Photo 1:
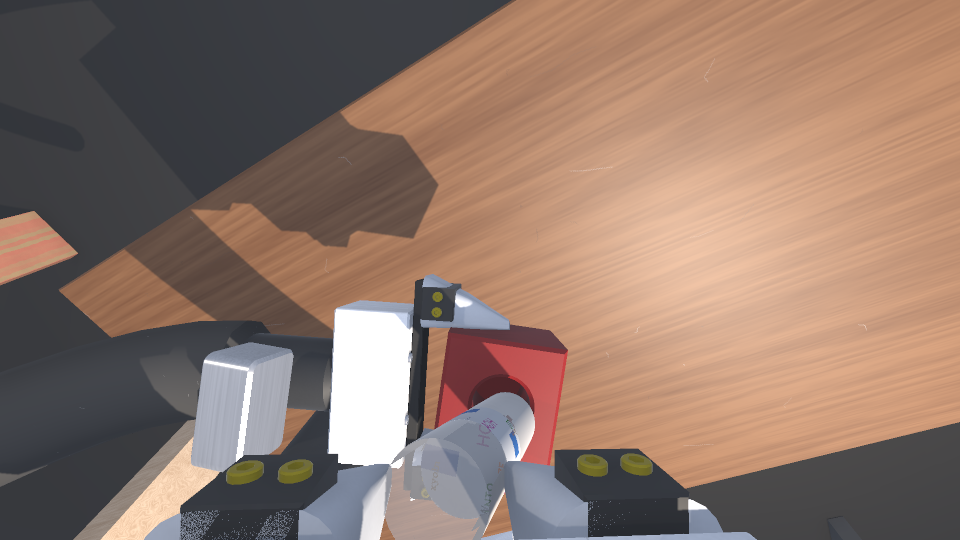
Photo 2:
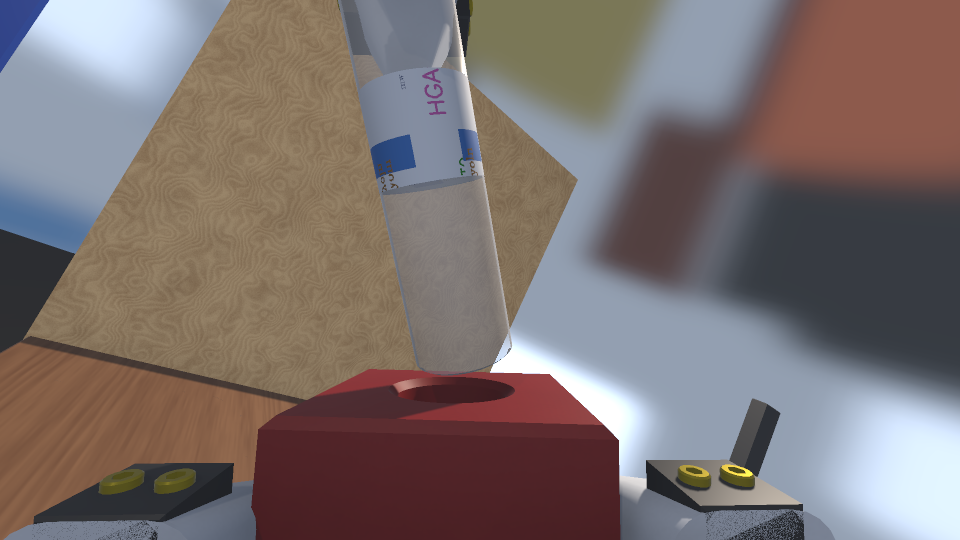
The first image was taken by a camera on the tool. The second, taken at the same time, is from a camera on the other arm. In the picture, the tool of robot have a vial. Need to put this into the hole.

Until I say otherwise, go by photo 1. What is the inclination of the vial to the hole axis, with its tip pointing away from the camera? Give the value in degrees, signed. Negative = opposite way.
16

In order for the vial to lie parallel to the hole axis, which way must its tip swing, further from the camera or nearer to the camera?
Nearer

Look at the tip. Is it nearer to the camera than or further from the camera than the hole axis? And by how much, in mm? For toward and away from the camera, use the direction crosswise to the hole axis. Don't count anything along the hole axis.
Further, 3.6 mm

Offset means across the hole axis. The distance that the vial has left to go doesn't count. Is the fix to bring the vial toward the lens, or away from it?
Toward the lens, 3.6 mm.

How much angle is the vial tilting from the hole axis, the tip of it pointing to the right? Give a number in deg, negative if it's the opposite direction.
12

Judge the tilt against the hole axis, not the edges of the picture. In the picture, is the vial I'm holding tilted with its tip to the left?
No

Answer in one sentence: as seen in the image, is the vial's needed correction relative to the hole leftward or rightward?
Its needed correction is leftward.

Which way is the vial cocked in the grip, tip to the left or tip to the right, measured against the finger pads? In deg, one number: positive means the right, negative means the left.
19
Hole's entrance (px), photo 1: [501, 407]
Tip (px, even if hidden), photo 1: [506, 421]
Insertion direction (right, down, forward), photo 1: [0.01, -0.04, 1.00]
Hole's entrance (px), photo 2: [452, 387]
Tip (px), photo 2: [465, 354]
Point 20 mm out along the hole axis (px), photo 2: [455, 312]
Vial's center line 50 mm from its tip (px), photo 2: [430, 172]
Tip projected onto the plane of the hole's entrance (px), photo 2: [464, 386]
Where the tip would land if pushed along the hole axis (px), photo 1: [505, 413]

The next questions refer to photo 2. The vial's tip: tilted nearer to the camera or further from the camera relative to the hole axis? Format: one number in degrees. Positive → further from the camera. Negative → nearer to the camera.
16

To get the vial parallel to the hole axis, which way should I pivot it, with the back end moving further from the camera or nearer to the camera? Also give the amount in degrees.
Further, 16°
